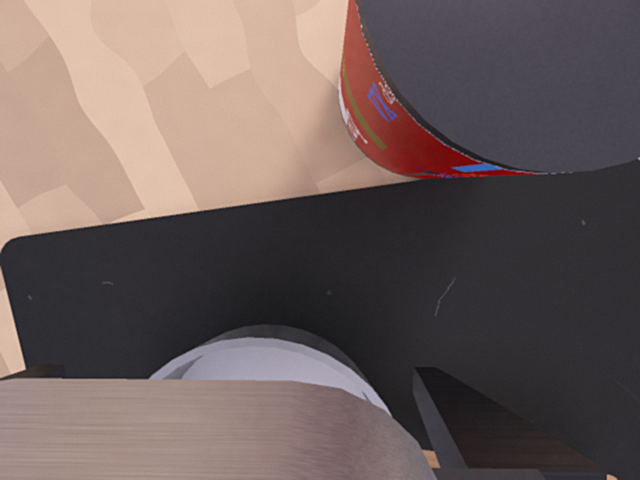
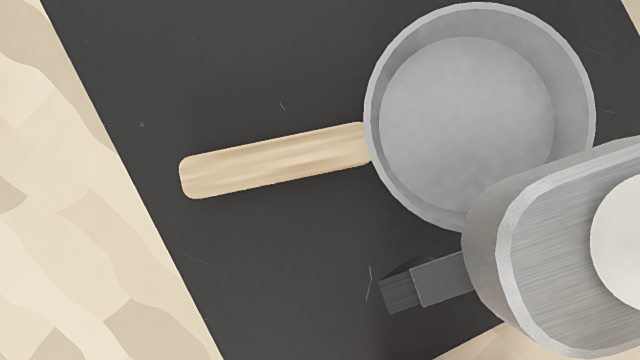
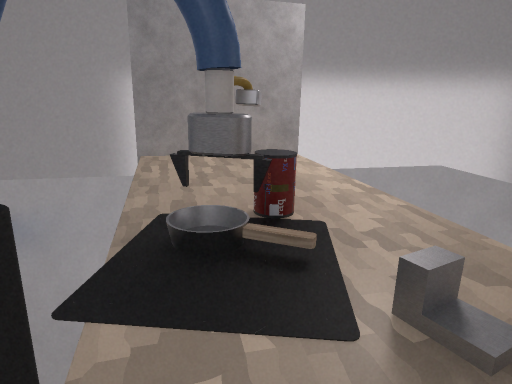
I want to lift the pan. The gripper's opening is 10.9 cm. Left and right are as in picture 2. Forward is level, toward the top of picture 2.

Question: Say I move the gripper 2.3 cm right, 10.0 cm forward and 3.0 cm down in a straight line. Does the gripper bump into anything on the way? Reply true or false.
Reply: false
